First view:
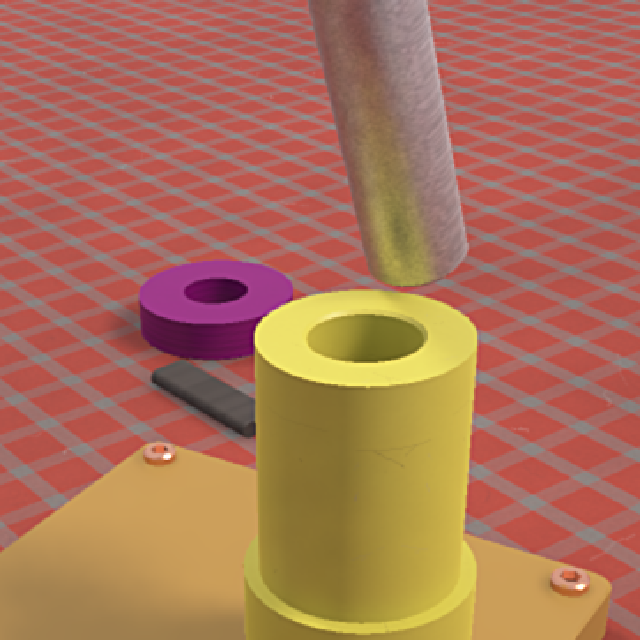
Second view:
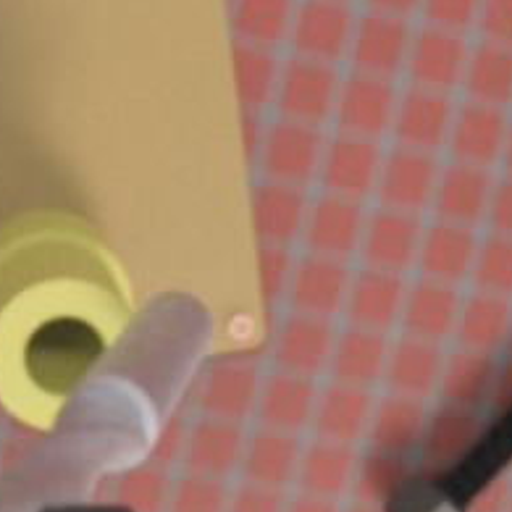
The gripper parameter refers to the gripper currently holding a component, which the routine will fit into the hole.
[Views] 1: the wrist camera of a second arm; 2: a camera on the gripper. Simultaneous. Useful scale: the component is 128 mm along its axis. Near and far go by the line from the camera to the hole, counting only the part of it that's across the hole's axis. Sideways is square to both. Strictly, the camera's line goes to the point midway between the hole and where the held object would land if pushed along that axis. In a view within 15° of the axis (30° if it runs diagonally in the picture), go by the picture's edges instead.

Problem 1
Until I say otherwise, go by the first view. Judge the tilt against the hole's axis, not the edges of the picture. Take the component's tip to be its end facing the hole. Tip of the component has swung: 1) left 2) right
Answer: 2
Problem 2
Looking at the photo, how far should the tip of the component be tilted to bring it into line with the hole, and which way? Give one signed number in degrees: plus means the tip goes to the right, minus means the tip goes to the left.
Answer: -11°
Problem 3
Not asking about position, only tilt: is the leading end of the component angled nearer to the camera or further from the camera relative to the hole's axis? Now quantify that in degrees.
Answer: 13 degrees further
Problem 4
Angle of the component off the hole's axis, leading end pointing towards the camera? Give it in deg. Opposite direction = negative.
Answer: -13
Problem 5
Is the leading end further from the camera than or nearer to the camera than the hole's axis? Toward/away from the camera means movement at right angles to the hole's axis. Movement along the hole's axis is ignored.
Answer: further
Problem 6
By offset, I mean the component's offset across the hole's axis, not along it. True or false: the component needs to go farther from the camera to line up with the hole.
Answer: False
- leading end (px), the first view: (418, 262)
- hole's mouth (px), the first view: (364, 335)
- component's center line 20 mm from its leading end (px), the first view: (391, 126)
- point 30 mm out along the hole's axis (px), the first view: (371, 80)
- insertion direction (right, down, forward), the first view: [0.06, 0.84, 0.55]
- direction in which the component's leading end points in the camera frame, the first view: [0.29, 0.68, 0.68]
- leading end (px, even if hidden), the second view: (176, 326)
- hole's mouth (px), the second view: (65, 356)
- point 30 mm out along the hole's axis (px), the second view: (80, 413)
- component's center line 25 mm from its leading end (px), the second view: (150, 363)
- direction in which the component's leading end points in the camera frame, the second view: [0.30, -0.17, 0.94]
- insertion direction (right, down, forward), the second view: [0.00, -0.21, 0.98]
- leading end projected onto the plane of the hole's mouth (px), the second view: (174, 324)
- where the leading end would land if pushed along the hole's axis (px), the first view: (417, 274)
